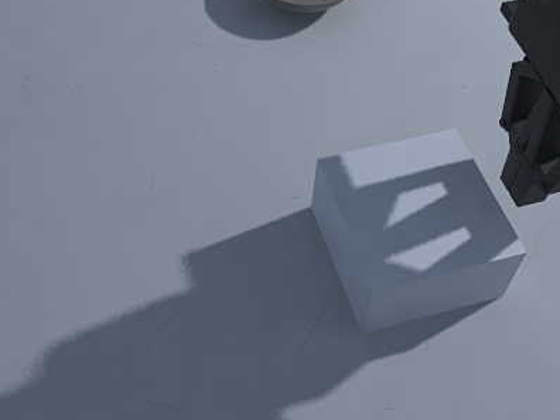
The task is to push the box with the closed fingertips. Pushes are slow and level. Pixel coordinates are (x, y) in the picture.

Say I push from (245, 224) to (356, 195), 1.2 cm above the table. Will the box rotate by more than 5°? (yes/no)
yes

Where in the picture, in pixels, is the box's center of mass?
(410, 227)

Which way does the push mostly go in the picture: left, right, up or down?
right
